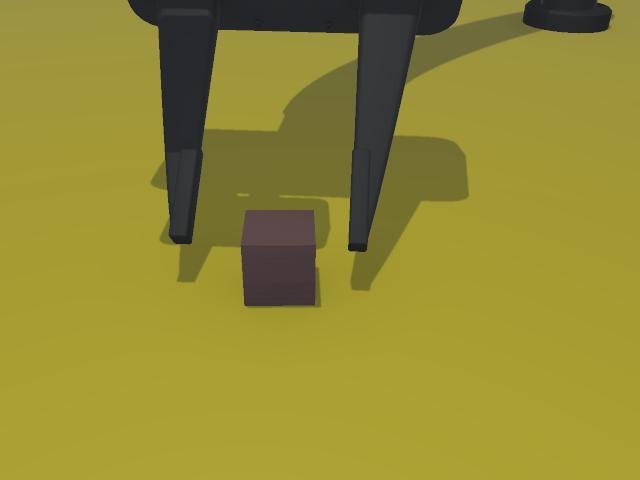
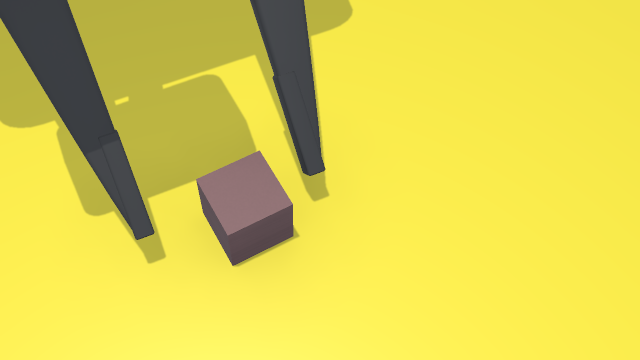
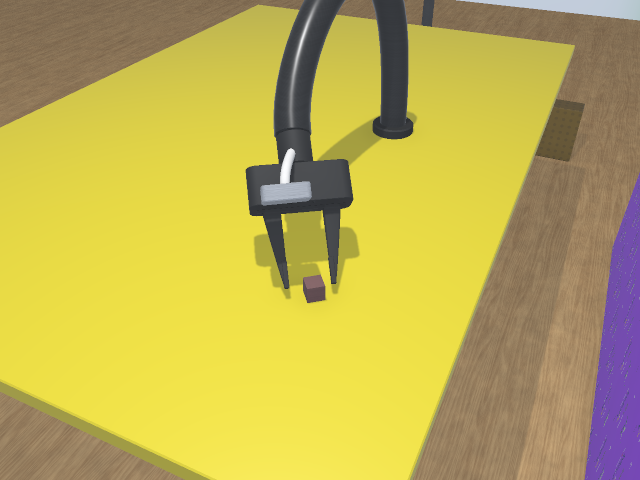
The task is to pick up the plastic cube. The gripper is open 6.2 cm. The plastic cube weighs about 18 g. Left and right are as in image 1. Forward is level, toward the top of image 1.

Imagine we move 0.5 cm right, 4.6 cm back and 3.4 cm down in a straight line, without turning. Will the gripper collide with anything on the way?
Yes
